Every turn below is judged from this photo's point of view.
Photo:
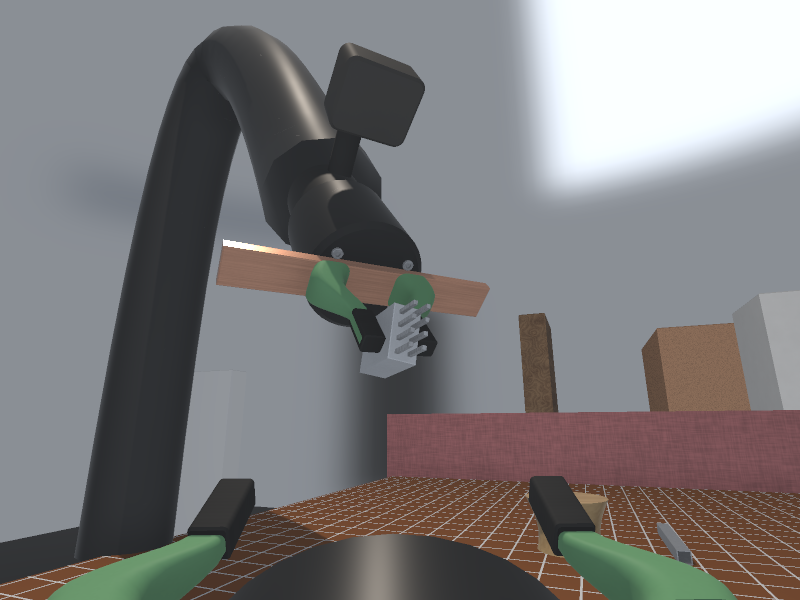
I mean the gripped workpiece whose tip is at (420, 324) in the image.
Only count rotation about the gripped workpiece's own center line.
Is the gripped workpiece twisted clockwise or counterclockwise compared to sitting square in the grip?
clockwise

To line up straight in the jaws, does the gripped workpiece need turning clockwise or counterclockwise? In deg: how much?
10 deg counterclockwise
